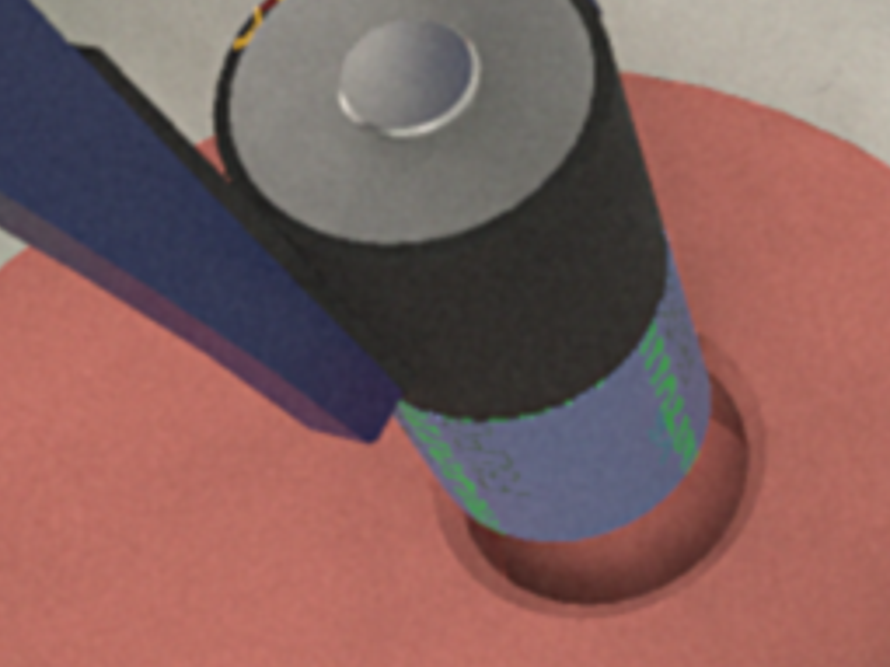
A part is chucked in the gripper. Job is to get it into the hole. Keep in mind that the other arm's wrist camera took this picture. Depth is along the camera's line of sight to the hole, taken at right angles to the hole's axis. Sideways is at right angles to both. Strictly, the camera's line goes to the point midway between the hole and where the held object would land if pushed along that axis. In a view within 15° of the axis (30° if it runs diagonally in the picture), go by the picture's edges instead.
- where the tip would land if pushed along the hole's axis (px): [584, 437]
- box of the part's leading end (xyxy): [425, 283, 709, 542]
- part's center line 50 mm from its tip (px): [412, 85]

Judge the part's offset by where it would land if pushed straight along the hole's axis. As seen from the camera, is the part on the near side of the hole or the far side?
far

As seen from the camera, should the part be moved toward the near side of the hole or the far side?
near
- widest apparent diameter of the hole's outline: 299 px
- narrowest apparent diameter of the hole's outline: 260 px
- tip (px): [568, 409]
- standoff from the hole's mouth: 0.61 cm

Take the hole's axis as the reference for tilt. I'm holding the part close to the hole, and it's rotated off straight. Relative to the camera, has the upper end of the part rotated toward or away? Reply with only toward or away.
toward

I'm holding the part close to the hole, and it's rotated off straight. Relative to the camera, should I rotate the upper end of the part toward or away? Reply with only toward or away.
away
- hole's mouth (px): [598, 458]

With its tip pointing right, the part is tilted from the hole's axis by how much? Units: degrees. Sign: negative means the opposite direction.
-2

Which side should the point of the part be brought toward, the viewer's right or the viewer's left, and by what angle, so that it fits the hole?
The viewer's right, 2°
